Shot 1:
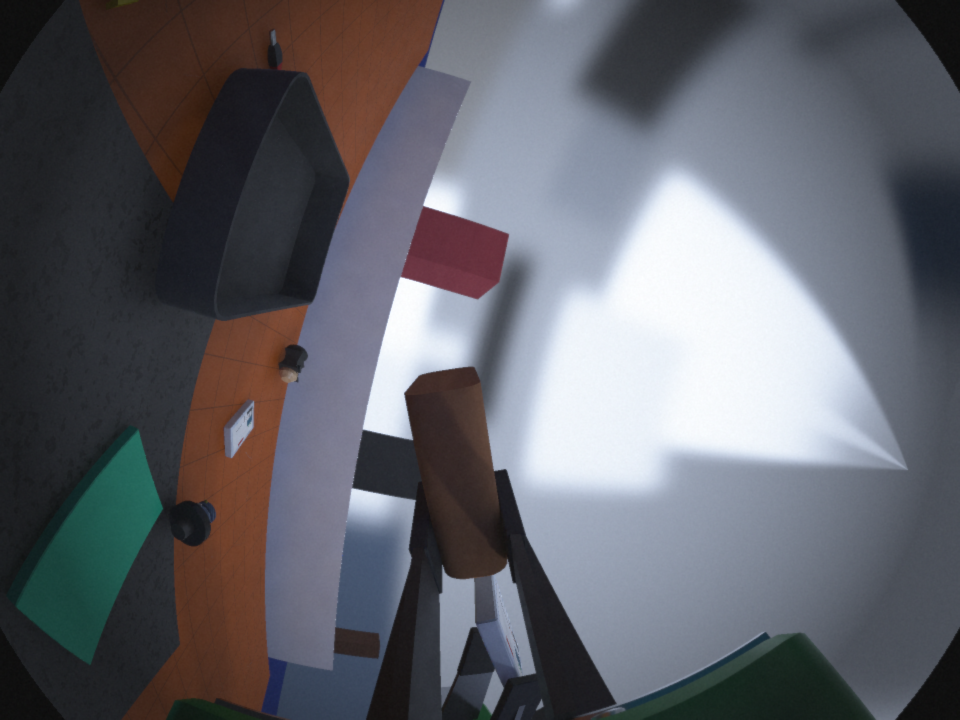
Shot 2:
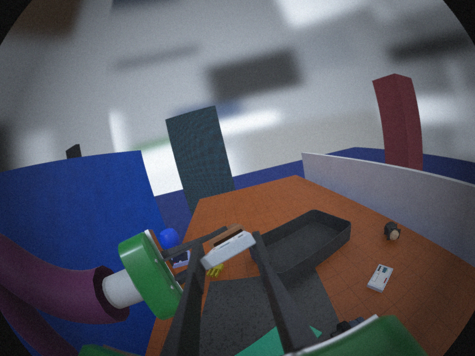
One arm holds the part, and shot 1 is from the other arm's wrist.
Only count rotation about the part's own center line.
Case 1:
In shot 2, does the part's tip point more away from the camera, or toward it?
Away

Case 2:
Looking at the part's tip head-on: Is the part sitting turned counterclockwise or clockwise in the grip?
Clockwise
